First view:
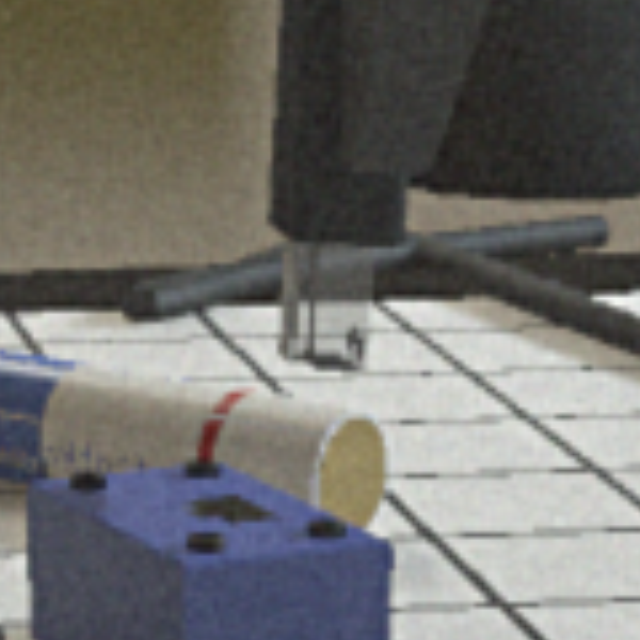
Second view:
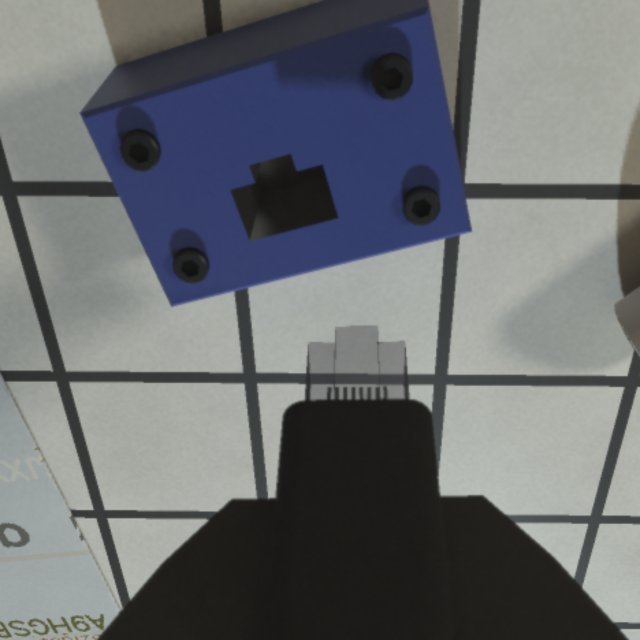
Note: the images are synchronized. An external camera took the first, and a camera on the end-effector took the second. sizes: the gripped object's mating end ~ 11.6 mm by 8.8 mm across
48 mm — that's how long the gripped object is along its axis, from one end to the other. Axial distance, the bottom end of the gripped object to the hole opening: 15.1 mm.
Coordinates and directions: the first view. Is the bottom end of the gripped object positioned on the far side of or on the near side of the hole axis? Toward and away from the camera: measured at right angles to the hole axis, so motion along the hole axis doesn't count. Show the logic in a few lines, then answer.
The first view: leading end at [327, 361], hole at [233, 509]
The second view: leading end at [356, 363], hole at [284, 204]
Let g be the gap along the axis, d the offset away from the first view's camera, and s the offset to the right in the first view
s ≈ 11.0 mm
In the first view it looks 17.6 mm out along the axis: 0.97 g + 0.25 d = 17.6
In the second view it looks 12.2 mm across the axis (right is positive): 1.0 d + 0.01 s = 12.2
Solving: g = 15.0 mm, d = 12.1 mm
Final answer: Far side

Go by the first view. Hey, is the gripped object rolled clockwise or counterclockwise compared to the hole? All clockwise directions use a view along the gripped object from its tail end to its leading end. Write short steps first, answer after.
Across its leading end, its midline runs from [291, 360] to [363, 362]
Matched to the hole, that would run from [295, 362] to [360, 360]
So it's rolled about 15° clockwise
Final answer: Clockwise

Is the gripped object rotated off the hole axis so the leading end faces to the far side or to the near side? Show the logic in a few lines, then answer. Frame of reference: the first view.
If it were straight, the gripped object would be seen about 78° from end-on
It's seen about 80° from end-on
Its tail end leans 80 - 78 = 2° to the far side, so its leading end points to the near side
Final answer: Near side

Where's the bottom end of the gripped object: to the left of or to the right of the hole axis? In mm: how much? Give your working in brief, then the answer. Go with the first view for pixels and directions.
Leading end at [327, 361], hole at [233, 509]
Gap along the axis ≈ 15.1 mm
Pushed straight in, it lands at [327, 485]
Its miss has a component of 93.9 px right
Scale that way ≈ 8.52 px/mm
Offset = 93.9 / 8.52 = 11.0 mm
Final answer: 11.0 mm right
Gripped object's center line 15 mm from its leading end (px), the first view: [335, 236]
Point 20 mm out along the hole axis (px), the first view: [233, 339]
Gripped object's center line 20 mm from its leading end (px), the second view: [357, 477]
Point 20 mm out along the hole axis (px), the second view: [270, 281]
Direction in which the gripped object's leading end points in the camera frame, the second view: [0.00, -0.72, 0.69]
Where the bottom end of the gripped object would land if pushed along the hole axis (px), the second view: [358, 301]

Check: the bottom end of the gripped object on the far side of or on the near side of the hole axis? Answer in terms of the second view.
Far side

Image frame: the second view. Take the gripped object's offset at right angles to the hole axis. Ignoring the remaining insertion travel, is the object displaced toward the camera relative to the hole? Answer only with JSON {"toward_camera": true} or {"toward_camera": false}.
{"toward_camera": false}
